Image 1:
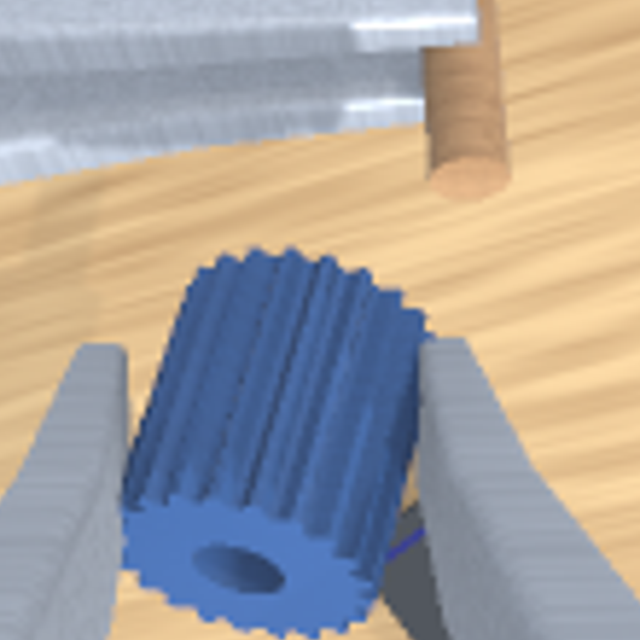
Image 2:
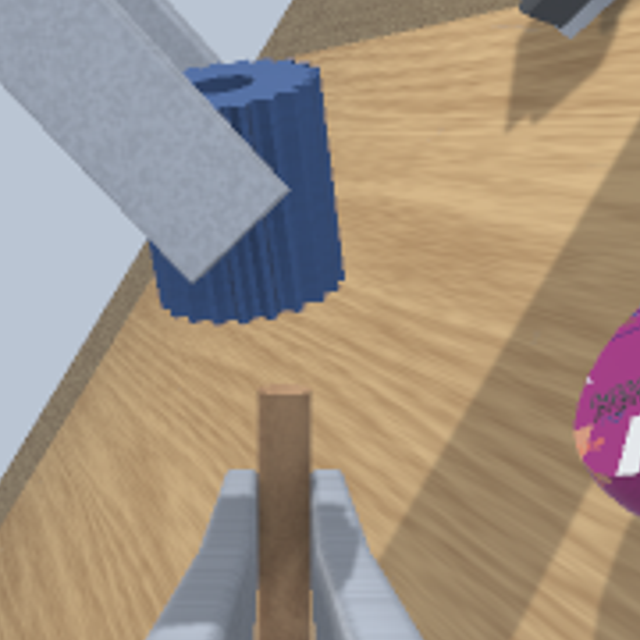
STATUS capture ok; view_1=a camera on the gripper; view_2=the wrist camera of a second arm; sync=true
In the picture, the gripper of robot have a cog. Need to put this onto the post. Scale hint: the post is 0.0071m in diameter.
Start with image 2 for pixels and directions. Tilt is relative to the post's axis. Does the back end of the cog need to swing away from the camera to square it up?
Yes
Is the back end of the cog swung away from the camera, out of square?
No
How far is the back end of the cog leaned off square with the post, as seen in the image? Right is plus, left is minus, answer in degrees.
-7.9°
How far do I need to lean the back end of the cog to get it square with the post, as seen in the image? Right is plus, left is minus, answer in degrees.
7.9°
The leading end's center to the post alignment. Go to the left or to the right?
Right
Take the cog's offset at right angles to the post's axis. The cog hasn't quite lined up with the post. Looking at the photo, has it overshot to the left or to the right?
It has overshot to the left.
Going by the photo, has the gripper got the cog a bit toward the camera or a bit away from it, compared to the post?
A bit toward the camera, 14 mm.
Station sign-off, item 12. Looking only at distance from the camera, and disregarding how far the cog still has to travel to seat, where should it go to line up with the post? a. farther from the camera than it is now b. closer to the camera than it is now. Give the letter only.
a
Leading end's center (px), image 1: (311, 327)
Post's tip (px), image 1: (469, 179)
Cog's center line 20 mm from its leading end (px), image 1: (249, 532)
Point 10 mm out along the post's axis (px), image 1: (477, 278)
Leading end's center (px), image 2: (252, 286)
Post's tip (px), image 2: (284, 389)
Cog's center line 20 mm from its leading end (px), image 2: (225, 116)
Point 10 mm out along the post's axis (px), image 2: (284, 313)
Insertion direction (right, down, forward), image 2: [0.00, 0.97, 0.26]
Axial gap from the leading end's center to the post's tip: 15 mm
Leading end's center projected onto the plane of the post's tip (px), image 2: (252, 413)
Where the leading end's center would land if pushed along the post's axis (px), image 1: (306, 174)
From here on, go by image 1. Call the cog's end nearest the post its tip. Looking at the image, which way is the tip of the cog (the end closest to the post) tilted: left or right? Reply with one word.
right
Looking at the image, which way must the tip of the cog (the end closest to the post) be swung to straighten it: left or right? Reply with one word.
left
